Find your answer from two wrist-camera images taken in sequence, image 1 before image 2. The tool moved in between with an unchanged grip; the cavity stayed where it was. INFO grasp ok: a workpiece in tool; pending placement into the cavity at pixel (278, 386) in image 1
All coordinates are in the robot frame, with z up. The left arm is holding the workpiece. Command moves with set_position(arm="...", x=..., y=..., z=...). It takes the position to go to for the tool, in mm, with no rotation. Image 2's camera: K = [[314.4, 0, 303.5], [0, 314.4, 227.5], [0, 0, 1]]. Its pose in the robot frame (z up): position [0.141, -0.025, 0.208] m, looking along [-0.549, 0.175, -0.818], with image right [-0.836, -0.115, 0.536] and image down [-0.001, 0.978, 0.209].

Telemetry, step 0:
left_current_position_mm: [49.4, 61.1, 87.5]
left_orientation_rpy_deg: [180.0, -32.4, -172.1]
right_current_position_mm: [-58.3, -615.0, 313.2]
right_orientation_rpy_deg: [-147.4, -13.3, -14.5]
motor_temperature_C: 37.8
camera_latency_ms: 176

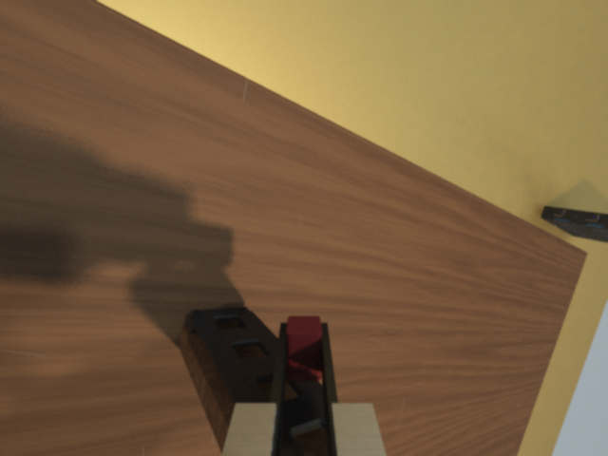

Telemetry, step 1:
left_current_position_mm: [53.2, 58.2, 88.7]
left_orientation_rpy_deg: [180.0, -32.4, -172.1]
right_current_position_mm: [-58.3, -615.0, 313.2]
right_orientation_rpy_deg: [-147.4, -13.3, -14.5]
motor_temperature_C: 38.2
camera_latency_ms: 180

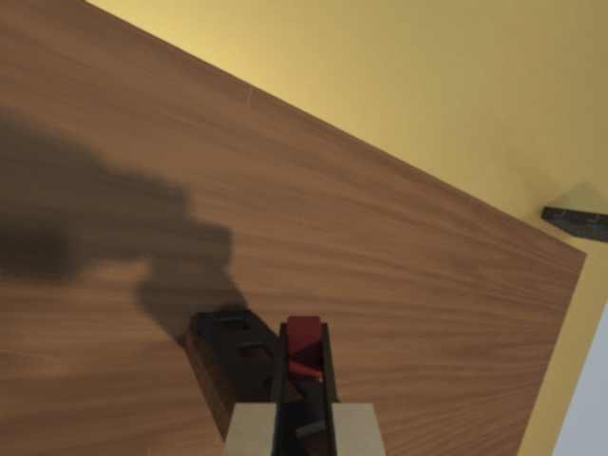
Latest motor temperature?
38.2 C
